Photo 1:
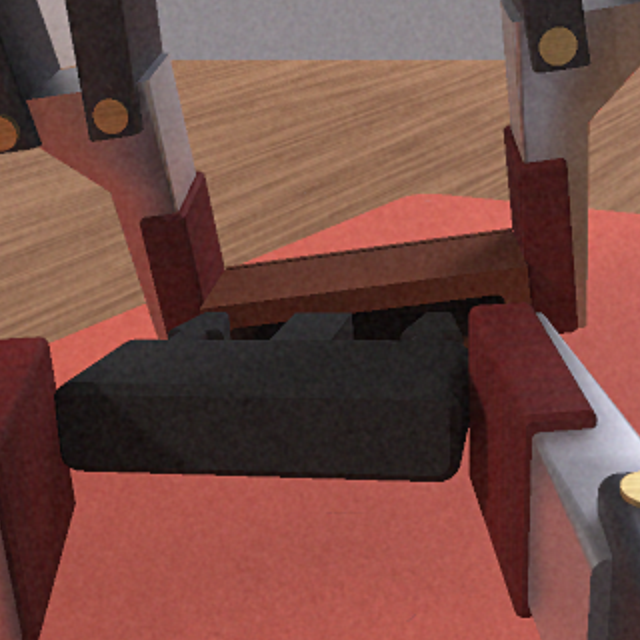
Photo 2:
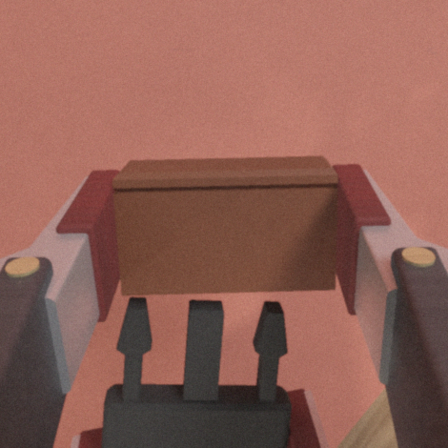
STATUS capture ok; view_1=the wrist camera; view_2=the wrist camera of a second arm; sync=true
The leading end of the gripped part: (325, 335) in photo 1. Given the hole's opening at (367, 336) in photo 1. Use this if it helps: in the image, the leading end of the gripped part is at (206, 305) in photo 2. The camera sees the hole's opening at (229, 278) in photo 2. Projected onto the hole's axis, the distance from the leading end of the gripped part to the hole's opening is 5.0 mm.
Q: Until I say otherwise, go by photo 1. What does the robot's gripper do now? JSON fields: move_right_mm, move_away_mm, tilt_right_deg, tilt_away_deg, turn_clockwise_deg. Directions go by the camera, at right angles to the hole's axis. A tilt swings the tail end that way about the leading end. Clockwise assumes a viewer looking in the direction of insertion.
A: {"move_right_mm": 5.5, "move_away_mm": 0.6, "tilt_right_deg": 7, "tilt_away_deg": 2, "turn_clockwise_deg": -6}
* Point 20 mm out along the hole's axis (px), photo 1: (361, 385)
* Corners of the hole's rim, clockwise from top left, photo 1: (227, 328), (504, 293), (509, 343), (236, 376)
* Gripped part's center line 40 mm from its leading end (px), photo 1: (251, 429)
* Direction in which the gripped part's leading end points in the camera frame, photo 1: [0.21, -0.25, 0.94]
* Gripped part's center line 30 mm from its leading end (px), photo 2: (196, 430)
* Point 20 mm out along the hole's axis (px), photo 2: (231, 359)
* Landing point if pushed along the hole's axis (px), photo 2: (205, 283)
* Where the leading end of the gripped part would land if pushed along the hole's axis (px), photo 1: (328, 325)
